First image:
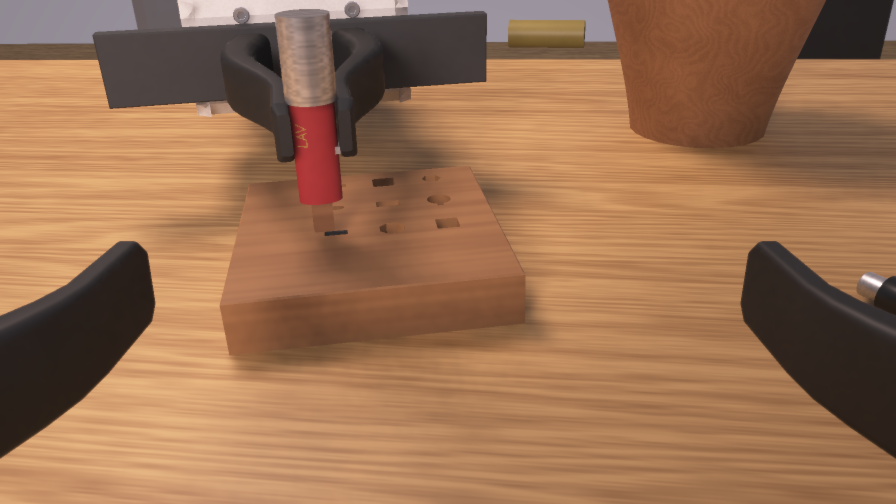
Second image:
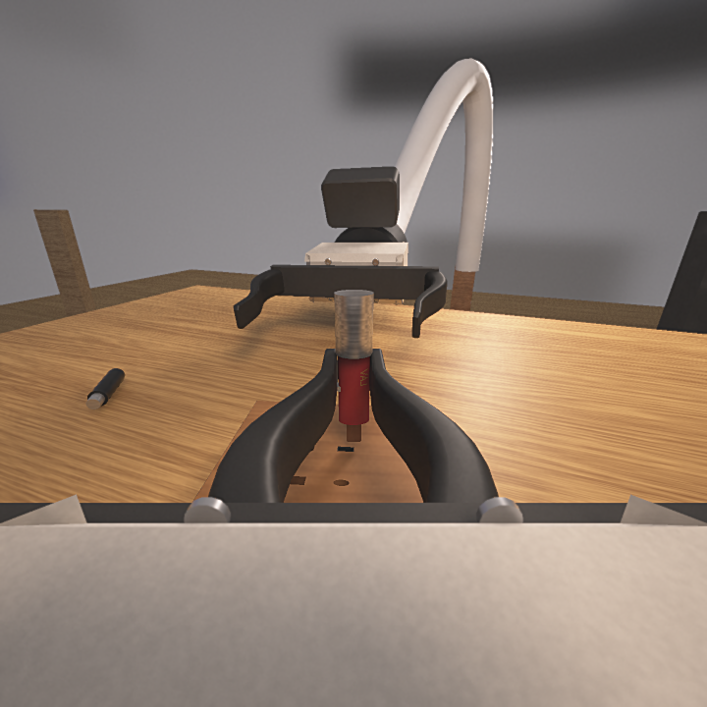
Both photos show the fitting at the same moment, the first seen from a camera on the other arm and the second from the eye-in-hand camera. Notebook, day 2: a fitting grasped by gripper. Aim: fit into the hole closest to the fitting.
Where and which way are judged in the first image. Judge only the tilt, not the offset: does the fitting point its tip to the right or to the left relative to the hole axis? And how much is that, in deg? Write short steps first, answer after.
Tip at (324, 230)
50 mm back along its center line: (303, 26)
If it were straight, that would be at (300, 25)
The difference has a component of 2.7 px to the right
At about 4.59 px/mm, that's 2.7 / 4.59 = 0.6 mm
Its top leans asin(0.6 / 50) = 1° that way, so its tip points to the left
So: Left, 1 deg

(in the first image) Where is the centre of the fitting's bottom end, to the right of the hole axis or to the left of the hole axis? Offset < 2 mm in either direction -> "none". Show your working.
Tip at (324, 230), hole at (336, 232)
Gap along the axis ≈ 2.1 mm
Pushed straight in, it lands at (325, 237)
Its miss has a component of 11.2 px to the left
Scale that way ≈ 3.97 px/mm
Offset = 11.2 / 3.97 = 2.8 mm
So: Left

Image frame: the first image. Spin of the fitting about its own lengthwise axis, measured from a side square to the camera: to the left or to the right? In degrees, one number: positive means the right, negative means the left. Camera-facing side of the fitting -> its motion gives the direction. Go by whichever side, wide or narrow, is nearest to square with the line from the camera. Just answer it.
3

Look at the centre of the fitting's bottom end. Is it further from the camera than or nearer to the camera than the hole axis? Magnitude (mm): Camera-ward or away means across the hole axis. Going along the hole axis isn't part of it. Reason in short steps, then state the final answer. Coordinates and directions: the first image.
The first image: tip at (324, 230), hole at (336, 232)
The second image: tip at (353, 440), hole at (345, 449)
Let g be the gap along the axis, d the offset away from the first image's camera, and s the offset to the right in the first image
s ≈ -2.8 mm
In the first image it looks 1.0 mm out along the axis: 0.91 g + 0.42 d = 1.0
In the second image it looks 2.9 mm out along the axis: 0.79 g - 0.61 d + 0.03 s = 2.9
Solving: g = 2.1 mm, d = -2.2 mm
So: Nearer, 2.2 mm

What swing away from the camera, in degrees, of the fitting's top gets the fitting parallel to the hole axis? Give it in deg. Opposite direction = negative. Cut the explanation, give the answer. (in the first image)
1
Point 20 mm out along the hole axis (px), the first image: (328, 159)
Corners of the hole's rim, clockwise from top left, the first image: (325, 232), (346, 230), (346, 233), (325, 235)
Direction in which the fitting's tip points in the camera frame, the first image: [0.01, 0.88, 0.47]
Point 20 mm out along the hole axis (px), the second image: (345, 399)
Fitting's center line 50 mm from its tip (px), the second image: (354, 302)
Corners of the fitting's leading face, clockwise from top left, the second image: (347, 439), (360, 439), (360, 441), (347, 442)
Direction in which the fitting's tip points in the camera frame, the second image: [0.00, 0.93, 0.36]
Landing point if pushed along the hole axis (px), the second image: (353, 445)
